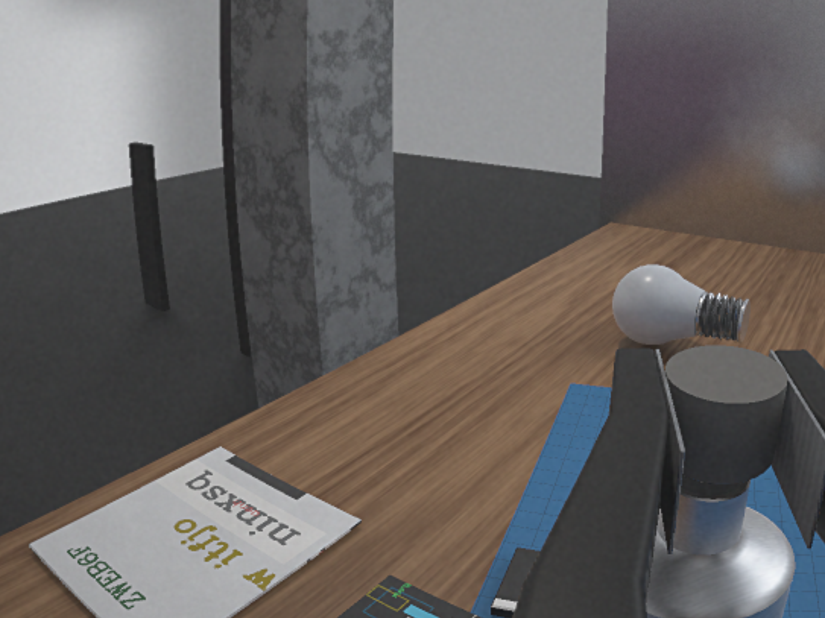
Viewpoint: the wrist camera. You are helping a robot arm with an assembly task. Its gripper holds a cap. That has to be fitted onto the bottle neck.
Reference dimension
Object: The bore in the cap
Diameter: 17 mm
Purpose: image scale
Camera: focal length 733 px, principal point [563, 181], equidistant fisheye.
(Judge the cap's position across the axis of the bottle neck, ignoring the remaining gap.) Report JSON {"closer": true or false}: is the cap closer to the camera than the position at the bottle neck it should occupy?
{"closer": false}
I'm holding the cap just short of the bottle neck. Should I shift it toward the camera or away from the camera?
I should shift it toward the camera.
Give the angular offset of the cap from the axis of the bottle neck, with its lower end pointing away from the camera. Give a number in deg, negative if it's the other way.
2
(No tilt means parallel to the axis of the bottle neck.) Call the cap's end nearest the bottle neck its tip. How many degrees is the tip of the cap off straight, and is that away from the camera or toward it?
2°, away from the camera
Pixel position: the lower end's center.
[715, 450]
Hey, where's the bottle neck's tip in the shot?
[707, 474]
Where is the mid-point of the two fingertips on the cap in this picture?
[710, 394]
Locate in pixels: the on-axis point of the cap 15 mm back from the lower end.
[726, 376]
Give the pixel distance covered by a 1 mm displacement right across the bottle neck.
5.7
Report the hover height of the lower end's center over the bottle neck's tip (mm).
4.2 mm
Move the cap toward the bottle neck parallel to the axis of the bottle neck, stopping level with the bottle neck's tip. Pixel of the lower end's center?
[713, 470]
